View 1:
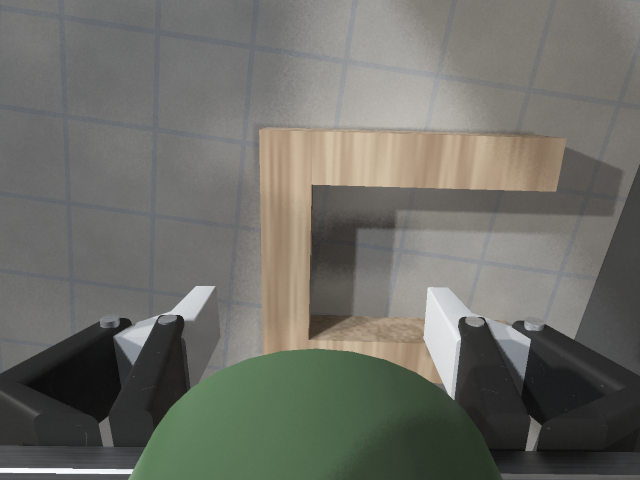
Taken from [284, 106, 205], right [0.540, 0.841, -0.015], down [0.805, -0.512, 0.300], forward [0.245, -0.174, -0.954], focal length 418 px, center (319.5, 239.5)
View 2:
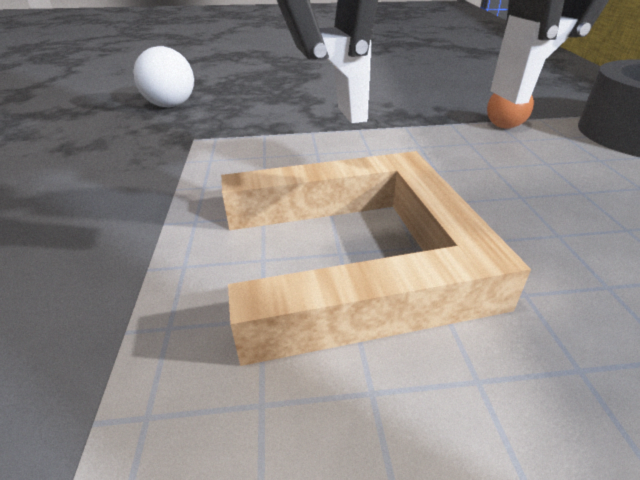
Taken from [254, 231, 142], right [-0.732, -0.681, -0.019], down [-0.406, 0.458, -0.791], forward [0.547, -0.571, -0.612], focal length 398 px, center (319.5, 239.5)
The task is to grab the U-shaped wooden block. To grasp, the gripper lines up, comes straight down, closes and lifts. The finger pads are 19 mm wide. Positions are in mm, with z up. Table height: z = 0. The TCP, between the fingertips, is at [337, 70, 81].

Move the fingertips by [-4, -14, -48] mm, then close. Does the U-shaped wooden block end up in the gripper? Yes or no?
No
